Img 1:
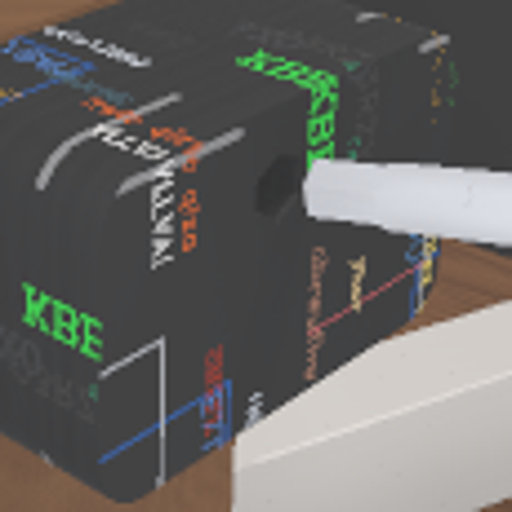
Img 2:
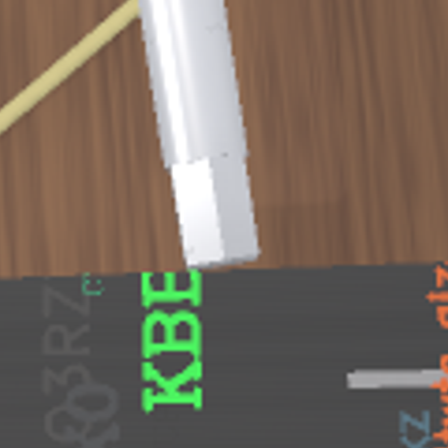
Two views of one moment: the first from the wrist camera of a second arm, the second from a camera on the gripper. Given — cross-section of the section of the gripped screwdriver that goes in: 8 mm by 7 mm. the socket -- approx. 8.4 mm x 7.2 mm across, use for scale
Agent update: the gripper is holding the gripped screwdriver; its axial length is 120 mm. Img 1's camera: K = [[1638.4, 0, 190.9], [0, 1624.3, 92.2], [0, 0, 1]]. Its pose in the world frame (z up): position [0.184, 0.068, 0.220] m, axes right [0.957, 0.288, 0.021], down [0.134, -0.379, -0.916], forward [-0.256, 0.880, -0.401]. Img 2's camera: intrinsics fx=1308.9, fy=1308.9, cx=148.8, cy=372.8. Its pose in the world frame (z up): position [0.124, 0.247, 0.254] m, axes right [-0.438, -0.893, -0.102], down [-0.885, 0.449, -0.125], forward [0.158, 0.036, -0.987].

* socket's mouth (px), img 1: (279, 188)
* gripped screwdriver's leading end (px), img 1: (317, 188)
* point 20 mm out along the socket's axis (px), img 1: (418, 245)
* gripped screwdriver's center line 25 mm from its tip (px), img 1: (510, 209)
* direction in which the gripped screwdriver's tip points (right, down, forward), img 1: [-0.81, -0.06, 0.58]
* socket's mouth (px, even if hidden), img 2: (262, 293)
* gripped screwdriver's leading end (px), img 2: (222, 265)
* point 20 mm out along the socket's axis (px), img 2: (257, 90)
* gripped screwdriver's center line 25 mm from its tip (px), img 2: (181, 5)
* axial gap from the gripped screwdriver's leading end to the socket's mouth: 2.8 mm
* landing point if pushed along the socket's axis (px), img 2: (223, 295)
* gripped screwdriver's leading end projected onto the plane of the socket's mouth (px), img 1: (298, 180)
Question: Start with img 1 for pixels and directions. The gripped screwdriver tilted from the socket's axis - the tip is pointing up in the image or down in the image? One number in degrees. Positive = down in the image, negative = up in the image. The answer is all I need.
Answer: 13
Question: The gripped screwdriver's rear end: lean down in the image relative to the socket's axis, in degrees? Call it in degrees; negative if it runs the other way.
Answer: -13
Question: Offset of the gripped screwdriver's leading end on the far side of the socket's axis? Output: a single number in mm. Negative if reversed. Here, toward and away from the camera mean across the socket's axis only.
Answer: 3.3
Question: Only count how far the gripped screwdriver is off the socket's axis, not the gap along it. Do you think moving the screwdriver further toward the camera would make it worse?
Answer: No
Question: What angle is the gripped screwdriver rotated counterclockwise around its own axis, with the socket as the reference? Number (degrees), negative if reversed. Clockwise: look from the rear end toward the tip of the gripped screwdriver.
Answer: 5
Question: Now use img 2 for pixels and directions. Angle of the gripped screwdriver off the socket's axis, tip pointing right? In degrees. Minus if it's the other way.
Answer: 7
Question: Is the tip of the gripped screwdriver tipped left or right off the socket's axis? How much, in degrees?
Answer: right, 7 degrees
